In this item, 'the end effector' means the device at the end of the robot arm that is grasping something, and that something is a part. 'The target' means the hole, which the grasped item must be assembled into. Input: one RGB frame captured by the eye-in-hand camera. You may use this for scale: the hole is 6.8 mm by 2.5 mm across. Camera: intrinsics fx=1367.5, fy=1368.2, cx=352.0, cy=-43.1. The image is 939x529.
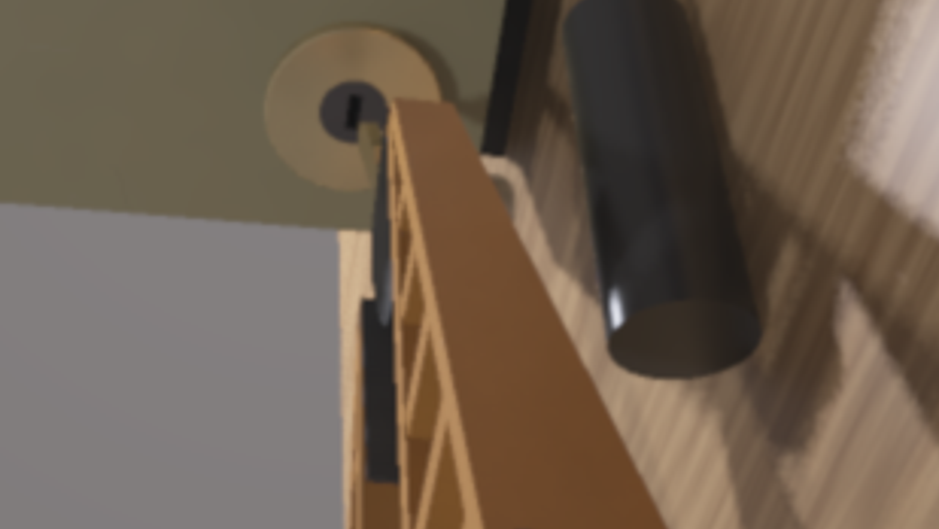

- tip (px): [365, 128]
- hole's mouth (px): [353, 112]
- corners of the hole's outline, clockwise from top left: [349, 94], [363, 95], [358, 130], [344, 129]
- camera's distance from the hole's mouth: 24.5 cm
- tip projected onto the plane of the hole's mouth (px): [360, 92]

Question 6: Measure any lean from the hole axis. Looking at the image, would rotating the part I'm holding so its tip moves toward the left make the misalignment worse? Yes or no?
Yes

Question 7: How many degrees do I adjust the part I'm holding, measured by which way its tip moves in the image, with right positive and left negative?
3.7°

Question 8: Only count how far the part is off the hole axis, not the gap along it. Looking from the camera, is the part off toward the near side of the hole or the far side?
Near side

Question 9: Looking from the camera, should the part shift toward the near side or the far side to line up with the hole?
Far side

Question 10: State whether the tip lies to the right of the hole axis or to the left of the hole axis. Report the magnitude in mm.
right, 2 mm

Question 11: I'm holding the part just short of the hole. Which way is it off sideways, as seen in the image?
Right.

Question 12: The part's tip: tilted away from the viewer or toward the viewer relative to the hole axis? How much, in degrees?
away, 9.8°

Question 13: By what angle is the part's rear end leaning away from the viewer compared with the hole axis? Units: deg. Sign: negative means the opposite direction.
-9.8
